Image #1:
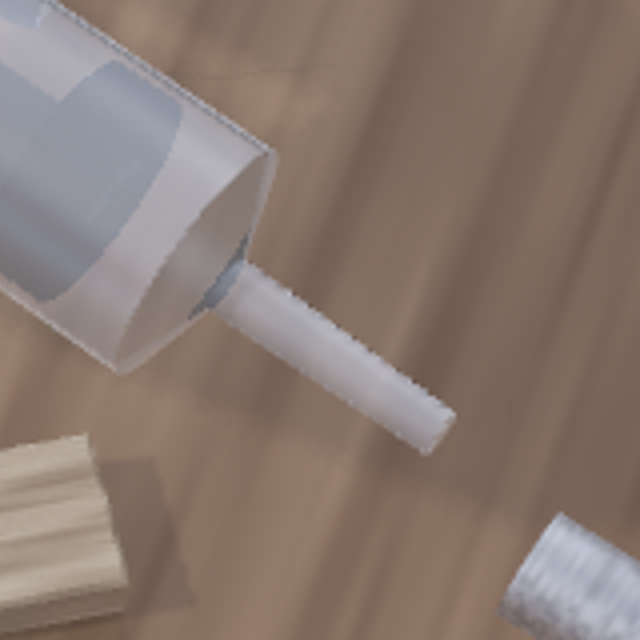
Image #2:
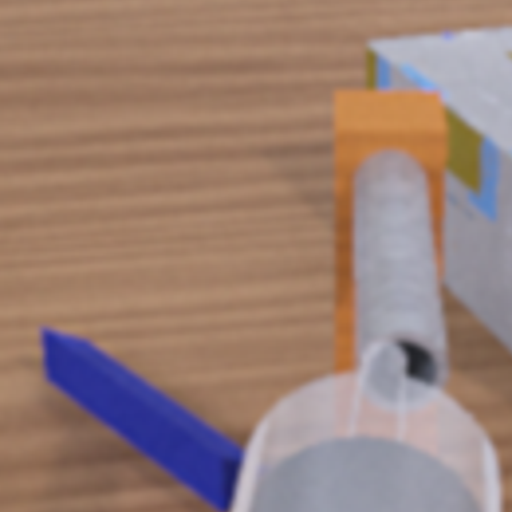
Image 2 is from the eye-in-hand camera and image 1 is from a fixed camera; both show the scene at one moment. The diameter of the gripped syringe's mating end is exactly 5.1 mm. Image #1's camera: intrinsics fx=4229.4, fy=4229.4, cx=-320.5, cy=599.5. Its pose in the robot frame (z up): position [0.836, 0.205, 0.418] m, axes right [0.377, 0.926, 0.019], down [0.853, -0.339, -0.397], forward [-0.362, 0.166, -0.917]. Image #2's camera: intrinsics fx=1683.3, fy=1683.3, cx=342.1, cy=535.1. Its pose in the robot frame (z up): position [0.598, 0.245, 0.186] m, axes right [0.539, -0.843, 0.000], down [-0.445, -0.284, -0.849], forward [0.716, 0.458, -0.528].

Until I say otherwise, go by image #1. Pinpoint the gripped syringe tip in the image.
(441, 434)
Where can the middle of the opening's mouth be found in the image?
(527, 563)
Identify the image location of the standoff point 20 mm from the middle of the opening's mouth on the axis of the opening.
(317, 432)
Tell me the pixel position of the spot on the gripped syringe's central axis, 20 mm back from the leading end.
(239, 293)
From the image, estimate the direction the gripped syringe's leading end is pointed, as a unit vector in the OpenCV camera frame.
[0.78, 0.58, -0.24]
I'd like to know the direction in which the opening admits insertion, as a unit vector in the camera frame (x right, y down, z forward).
[0.82, 0.54, -0.22]
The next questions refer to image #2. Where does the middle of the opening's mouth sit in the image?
(402, 372)
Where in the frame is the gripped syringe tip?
(383, 360)
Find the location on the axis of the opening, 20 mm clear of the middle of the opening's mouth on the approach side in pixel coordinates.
(409, 465)
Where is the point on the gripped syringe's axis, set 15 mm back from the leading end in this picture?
(376, 434)
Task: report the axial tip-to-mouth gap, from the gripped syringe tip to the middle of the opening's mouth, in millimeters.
11.0
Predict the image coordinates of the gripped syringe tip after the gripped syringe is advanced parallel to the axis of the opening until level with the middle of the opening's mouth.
(381, 313)
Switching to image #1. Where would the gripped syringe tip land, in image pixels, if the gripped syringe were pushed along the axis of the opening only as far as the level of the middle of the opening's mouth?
(559, 507)
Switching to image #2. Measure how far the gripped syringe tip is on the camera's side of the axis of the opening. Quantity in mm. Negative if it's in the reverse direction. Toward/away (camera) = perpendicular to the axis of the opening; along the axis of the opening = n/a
+6.8
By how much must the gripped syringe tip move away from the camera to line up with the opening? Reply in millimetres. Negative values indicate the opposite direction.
+6.8
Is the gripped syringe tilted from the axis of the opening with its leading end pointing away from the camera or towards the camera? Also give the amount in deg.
0°
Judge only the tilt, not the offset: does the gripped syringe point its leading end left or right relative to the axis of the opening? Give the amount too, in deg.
4° right
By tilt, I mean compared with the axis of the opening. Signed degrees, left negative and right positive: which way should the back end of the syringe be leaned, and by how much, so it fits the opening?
+4°
